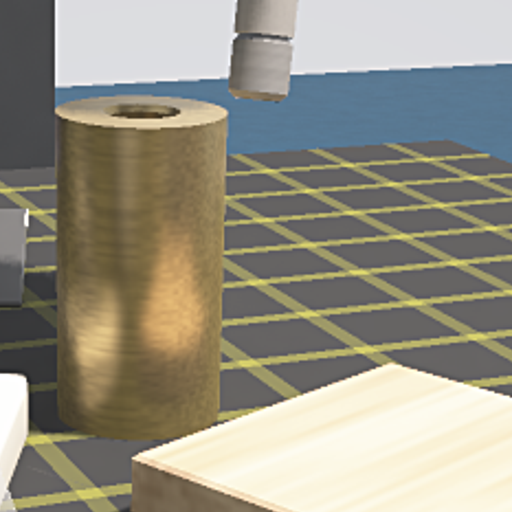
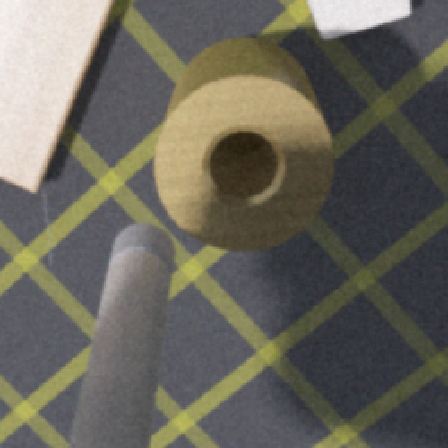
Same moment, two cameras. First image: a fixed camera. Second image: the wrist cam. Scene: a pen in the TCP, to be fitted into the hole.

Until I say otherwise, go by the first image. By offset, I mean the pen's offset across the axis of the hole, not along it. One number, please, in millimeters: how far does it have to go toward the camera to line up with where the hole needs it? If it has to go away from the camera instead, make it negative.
+6.4 mm

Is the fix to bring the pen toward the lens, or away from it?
Toward the lens, 6.4 mm.

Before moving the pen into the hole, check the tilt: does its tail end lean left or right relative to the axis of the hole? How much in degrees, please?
right, 5°

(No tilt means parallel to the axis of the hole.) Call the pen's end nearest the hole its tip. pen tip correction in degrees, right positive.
5

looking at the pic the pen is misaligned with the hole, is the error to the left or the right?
to the right

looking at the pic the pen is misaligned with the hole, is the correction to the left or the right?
to the left

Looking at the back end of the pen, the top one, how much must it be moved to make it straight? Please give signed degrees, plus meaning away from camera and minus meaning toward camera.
-11°

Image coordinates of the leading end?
(257, 99)

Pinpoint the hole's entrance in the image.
(141, 111)

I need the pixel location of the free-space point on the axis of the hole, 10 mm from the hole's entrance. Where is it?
(142, 37)

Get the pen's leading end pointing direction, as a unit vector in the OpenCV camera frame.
[-0.10, 0.97, 0.21]

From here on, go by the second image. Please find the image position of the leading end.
(144, 247)

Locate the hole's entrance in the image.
(243, 166)

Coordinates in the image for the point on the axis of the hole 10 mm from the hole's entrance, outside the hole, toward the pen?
(243, 183)

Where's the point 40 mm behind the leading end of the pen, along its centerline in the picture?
(114, 417)

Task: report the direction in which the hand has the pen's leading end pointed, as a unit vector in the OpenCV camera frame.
[0.12, -0.55, 0.82]

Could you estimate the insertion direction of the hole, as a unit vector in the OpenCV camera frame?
[0.12, -0.37, 0.92]

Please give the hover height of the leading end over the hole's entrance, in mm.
0.8 mm

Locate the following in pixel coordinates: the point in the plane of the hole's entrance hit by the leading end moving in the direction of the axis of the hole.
(145, 245)

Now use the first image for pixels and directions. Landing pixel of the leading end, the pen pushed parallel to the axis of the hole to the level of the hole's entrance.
(256, 105)

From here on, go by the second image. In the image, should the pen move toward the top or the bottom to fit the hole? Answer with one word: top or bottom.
top

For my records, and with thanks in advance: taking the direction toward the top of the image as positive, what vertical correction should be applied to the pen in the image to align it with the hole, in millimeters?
+11.6 mm

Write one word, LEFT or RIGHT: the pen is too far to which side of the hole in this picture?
LEFT

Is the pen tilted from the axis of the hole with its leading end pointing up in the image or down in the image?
up

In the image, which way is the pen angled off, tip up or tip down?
Tip up
